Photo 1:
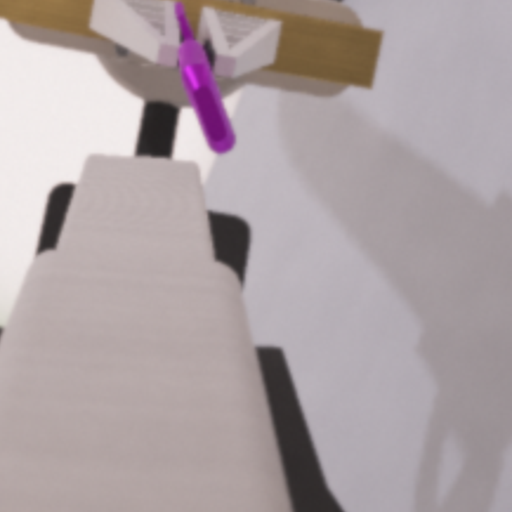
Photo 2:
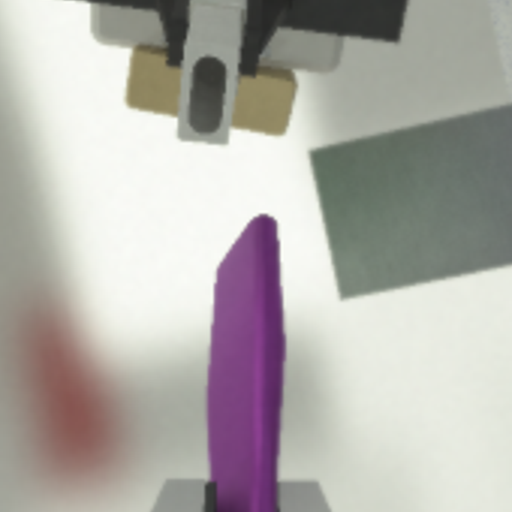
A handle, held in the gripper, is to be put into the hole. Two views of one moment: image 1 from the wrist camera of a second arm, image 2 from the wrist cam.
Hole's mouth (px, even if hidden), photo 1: (135, 258)
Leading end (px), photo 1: (210, 113)
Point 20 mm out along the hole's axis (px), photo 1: (139, 207)
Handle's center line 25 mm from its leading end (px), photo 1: (203, 87)
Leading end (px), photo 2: (246, 238)
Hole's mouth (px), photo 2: (207, 96)
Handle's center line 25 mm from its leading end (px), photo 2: (245, 322)
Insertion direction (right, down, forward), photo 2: [-0.01, -0.48, 0.88]
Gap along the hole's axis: 50.7 mm
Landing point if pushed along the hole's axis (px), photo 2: (247, 131)
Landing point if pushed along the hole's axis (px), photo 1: (233, 202)

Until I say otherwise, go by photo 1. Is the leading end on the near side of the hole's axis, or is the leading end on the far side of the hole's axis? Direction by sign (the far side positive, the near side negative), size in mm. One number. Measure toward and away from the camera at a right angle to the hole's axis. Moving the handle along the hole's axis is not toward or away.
-5.4

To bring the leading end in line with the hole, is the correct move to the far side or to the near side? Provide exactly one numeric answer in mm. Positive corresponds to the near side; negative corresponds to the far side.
-5.4

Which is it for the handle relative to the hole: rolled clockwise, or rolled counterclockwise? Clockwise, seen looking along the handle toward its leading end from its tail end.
Clockwise

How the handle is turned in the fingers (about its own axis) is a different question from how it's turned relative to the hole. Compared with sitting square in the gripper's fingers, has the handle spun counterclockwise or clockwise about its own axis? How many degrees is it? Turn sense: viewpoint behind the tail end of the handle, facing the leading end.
Clockwise, 32 degrees

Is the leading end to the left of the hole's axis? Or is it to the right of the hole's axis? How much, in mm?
Right, 10.8 mm

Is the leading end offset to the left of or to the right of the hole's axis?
Right

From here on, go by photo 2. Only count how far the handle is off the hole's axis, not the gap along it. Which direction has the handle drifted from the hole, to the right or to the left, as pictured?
It has drifted to the right.

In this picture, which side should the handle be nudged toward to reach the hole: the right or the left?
It should be nudged toward the left.
